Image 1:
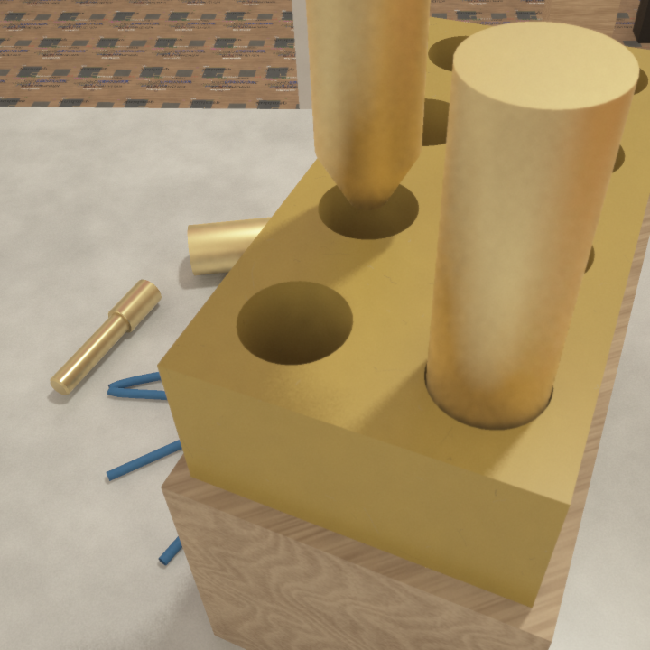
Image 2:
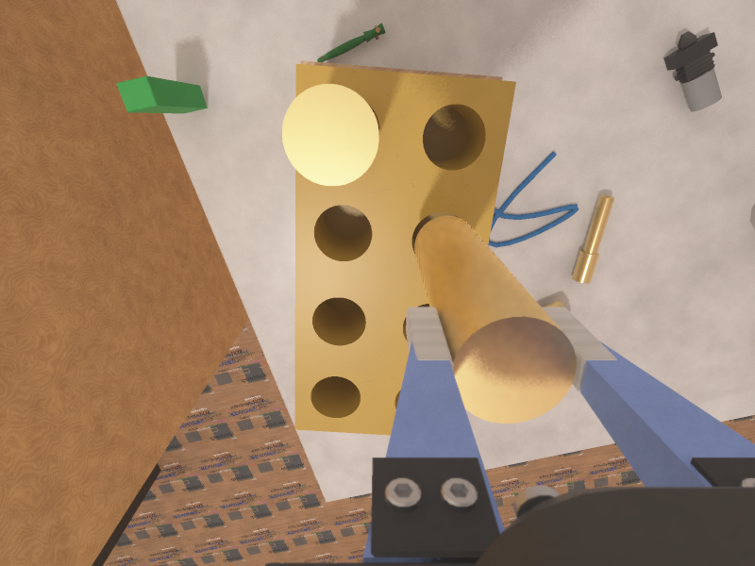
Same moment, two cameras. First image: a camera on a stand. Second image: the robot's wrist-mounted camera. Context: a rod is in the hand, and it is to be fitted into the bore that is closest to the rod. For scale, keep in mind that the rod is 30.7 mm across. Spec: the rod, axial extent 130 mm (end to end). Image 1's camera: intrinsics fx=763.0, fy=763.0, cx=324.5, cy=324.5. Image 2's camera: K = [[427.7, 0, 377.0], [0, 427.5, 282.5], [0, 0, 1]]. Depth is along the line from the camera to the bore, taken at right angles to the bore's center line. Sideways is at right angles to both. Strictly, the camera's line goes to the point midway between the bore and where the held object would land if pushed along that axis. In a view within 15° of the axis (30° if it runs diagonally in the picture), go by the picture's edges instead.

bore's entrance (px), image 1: (368, 207)
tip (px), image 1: (367, 198)
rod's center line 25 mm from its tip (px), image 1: (367, 126)
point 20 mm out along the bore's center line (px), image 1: (368, 152)
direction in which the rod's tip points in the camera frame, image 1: [0.04, 0.69, 0.72]
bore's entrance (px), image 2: (440, 240)
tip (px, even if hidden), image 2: (440, 236)
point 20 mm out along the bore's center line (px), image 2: (446, 251)
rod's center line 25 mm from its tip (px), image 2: (447, 250)
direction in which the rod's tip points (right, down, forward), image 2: [0.00, -0.36, 0.93]
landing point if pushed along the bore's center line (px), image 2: (439, 233)
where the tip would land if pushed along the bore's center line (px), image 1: (367, 215)

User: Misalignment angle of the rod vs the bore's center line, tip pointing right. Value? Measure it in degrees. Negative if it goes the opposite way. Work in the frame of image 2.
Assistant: 0

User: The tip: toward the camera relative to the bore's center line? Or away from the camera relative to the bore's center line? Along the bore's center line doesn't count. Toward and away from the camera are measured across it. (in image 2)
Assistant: toward
